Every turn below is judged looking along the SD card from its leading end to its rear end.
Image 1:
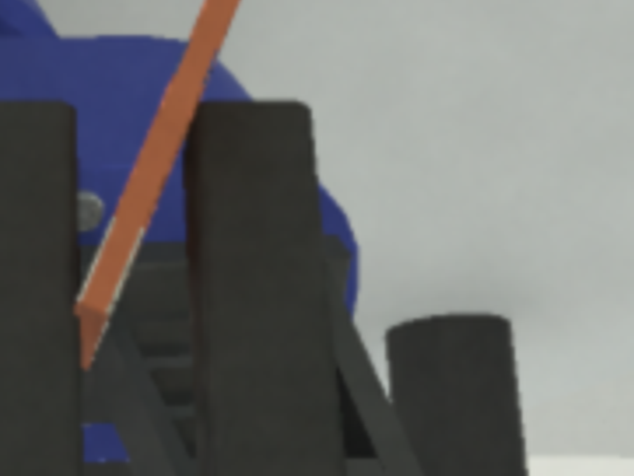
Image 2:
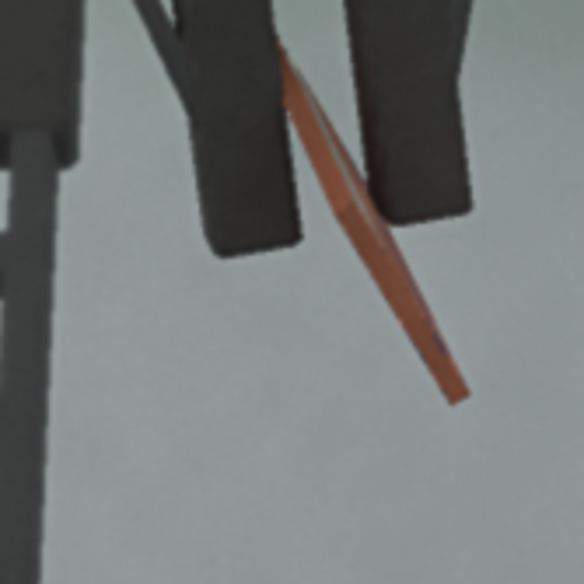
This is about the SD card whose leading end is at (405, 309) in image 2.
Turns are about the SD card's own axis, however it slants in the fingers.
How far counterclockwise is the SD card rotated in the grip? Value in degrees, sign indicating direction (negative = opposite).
23
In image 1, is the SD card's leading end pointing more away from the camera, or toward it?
away
